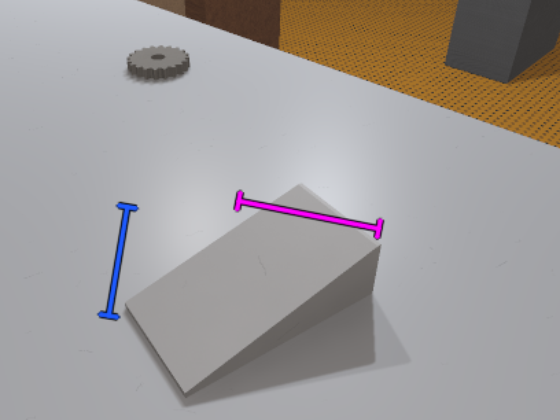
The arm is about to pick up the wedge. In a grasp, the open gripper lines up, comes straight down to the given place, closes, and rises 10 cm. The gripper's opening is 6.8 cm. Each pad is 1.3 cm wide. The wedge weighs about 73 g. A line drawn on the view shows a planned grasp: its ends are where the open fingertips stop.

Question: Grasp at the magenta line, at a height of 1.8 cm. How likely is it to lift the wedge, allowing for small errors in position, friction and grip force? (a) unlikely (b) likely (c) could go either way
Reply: a
